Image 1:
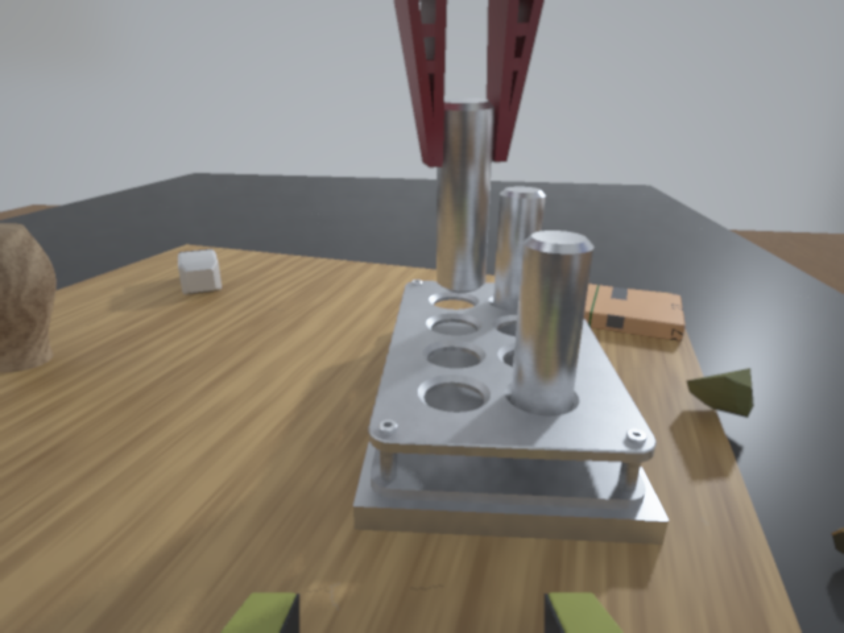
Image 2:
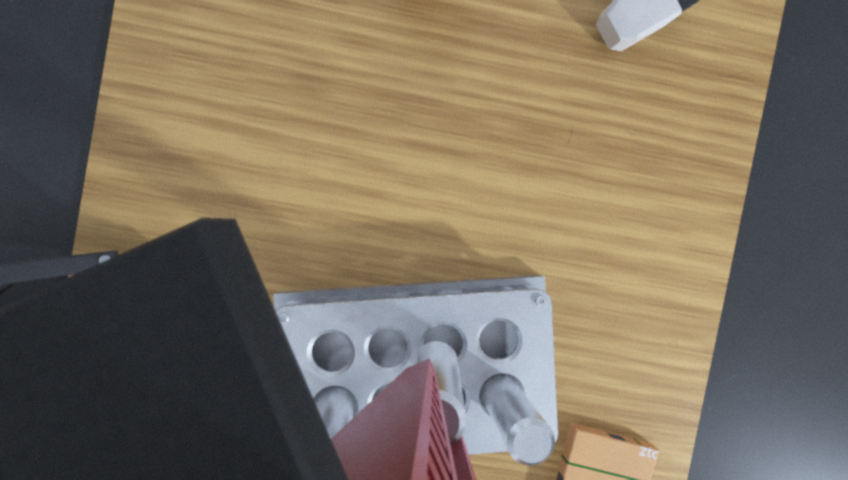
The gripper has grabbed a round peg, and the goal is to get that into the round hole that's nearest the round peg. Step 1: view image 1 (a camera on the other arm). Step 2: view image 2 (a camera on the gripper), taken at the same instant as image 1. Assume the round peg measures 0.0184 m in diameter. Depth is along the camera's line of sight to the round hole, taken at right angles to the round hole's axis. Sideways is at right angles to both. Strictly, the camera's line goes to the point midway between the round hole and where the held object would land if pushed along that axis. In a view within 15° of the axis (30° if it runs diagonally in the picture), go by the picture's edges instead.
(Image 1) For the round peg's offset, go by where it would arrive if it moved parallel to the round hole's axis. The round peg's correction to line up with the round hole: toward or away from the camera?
Away
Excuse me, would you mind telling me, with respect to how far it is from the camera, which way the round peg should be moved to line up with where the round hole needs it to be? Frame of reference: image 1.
Farther from the camera
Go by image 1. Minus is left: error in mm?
2.0 mm
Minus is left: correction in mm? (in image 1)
-2.0 mm
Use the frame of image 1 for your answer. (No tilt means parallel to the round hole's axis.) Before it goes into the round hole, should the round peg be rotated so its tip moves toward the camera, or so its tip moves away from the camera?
It should be rotated so its tip moves toward the camera.
